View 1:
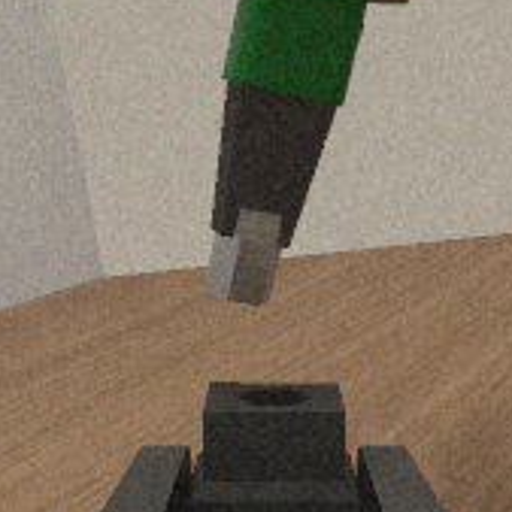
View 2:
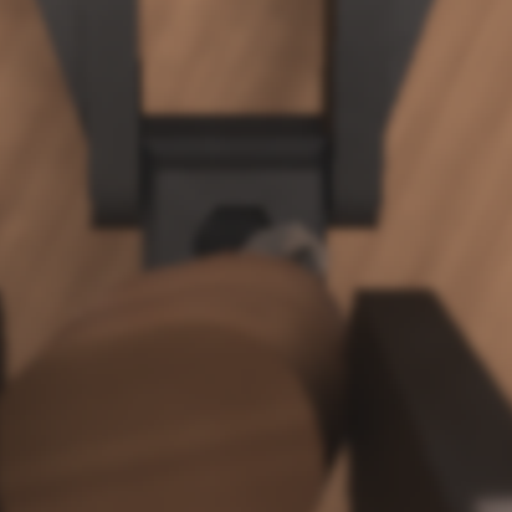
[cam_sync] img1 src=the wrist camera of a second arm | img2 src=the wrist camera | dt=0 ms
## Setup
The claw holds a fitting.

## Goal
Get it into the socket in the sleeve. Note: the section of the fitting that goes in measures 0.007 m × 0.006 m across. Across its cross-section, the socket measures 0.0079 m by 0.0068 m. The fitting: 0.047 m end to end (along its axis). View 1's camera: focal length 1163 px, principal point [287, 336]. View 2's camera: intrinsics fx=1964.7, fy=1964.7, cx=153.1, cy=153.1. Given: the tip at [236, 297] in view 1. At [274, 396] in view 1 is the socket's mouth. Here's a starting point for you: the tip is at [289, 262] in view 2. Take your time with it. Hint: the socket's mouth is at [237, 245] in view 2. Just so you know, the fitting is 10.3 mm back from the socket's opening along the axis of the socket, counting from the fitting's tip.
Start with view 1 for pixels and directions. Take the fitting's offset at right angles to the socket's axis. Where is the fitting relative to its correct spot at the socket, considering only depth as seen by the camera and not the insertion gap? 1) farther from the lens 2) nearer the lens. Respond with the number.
2
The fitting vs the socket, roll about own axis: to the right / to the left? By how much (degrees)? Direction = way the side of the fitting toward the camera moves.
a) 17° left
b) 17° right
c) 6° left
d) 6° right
b
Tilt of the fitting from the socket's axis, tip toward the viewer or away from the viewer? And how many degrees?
0°
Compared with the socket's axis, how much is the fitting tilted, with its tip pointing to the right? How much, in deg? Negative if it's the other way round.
-13
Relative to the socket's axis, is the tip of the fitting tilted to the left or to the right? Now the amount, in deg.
left, 13°
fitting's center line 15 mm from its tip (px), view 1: [269, 147]
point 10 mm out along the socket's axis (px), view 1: [274, 298]
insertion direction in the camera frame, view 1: [-0.01, 0.98, 0.19]
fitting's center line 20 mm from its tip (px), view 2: [242, 329]
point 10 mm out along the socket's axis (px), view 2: [240, 273]
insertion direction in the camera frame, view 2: [0.01, -0.18, 0.98]
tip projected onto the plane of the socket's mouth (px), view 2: [282, 234]
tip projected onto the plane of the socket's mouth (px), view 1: [236, 398]
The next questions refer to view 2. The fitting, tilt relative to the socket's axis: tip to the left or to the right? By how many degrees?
right, 13°
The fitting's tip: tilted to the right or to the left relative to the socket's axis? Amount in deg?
right, 13°
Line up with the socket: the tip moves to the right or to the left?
left
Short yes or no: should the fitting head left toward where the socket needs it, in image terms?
Yes
